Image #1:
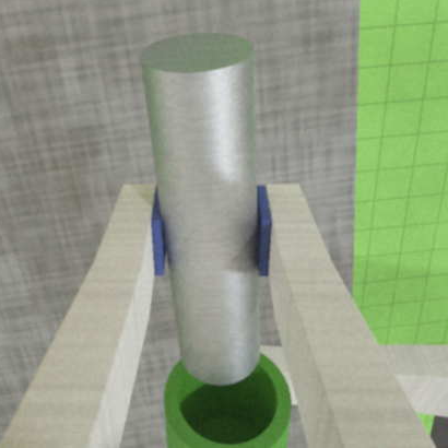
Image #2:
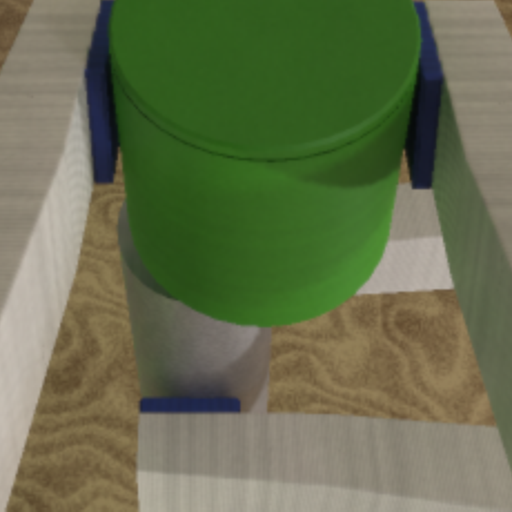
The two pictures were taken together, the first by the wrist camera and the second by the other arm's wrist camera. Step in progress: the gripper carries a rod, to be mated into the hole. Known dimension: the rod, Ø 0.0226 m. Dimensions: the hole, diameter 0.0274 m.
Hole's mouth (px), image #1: (227, 395)
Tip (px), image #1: (219, 349)
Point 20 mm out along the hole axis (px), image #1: (228, 346)
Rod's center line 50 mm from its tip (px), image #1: (208, 207)
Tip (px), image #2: (197, 224)
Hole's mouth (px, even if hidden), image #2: (258, 201)
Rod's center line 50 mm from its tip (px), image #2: (203, 371)
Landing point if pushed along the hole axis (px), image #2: (195, 190)
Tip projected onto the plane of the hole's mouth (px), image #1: (219, 368)

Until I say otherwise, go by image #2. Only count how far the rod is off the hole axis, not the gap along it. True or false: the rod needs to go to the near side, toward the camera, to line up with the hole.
True

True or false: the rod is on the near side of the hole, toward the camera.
False

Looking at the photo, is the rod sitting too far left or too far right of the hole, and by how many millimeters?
Too far left, 8.5 mm

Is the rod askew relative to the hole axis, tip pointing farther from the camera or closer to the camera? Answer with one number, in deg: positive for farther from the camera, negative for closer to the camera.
-3.5

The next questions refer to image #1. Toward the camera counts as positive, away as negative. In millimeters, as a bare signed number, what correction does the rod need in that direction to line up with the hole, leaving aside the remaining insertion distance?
8.3

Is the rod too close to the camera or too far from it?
Too far
